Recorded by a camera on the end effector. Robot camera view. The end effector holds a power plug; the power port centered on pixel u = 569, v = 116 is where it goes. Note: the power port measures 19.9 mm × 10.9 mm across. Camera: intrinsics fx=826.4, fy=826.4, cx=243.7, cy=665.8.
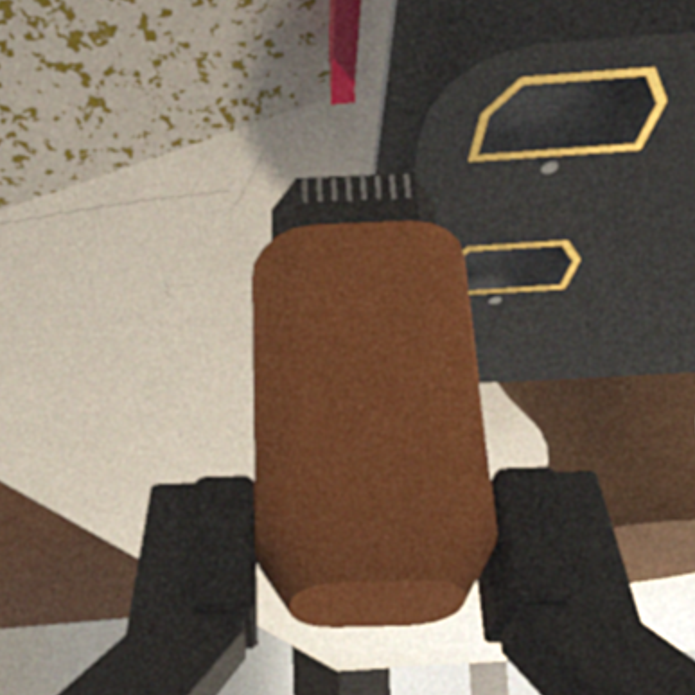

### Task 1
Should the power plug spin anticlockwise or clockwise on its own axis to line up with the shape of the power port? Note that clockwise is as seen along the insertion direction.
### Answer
Anticlockwise

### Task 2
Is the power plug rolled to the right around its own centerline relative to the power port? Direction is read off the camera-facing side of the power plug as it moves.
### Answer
Yes

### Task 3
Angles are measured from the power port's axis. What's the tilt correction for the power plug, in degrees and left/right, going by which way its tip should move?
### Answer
2.5° right

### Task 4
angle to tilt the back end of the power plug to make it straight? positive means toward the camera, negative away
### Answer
-11.3°
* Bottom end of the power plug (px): (351, 212)
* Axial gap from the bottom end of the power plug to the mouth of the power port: 11 mm
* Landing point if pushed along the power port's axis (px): (347, 129)
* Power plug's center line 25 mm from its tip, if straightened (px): (359, 407)
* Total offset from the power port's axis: 27 mm
